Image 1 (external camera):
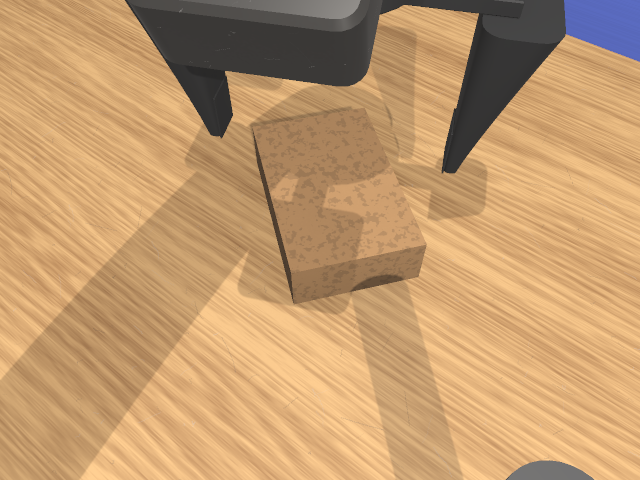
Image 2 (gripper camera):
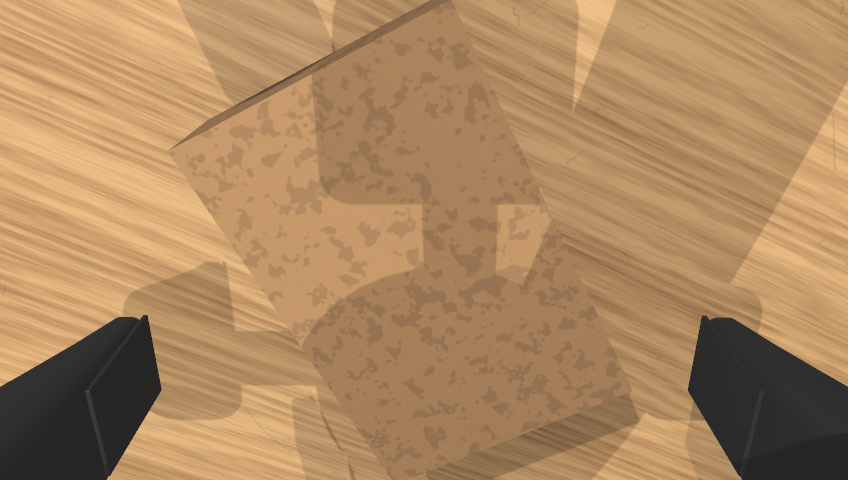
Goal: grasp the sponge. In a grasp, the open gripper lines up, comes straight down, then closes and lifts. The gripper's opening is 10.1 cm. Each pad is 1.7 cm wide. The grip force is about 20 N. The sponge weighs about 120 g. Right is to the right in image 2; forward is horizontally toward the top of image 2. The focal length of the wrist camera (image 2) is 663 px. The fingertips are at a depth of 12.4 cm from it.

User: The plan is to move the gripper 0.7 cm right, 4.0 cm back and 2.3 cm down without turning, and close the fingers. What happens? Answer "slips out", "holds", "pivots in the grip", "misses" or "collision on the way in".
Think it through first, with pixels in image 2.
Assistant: Open fingertips: [246, 439] and [660, 440]
Their height above the table: 2.2 cm
Way in: clear.
The fingers overlap it by 0.4 cm from their tips.
They meet a corner or a slope.
That's too steep for friction to hold.
Answer: slips out
